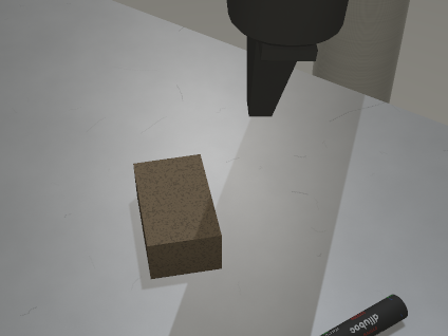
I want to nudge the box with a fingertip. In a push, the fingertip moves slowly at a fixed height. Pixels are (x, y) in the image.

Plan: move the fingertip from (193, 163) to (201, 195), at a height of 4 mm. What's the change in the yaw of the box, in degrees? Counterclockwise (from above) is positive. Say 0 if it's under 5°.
-18

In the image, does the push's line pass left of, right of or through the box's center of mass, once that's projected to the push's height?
Right of it

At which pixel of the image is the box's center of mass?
(176, 214)

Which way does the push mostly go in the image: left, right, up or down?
down
